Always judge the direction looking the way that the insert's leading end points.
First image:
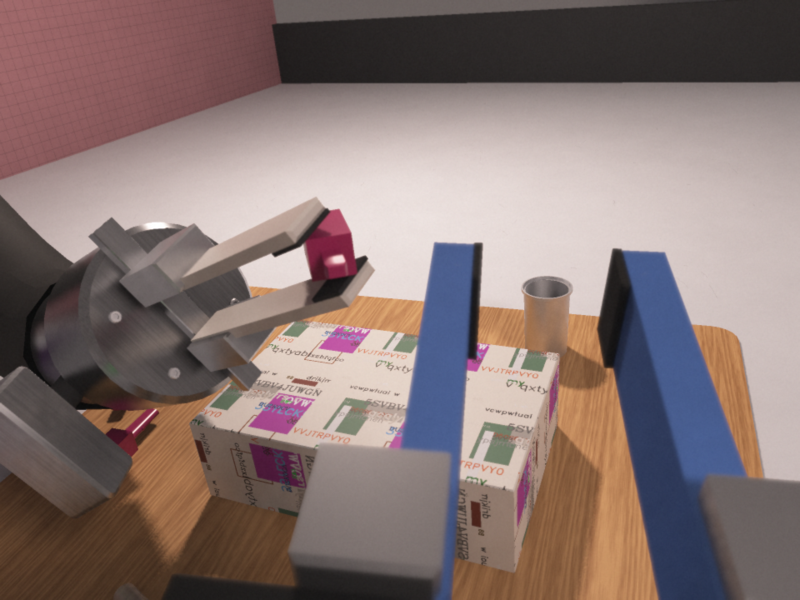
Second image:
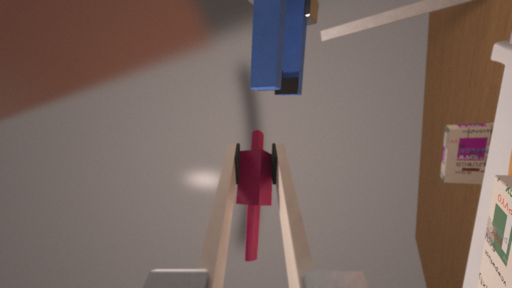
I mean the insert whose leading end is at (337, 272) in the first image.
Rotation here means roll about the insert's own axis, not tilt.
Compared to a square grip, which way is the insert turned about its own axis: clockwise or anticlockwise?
anticlockwise
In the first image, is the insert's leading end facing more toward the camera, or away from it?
toward
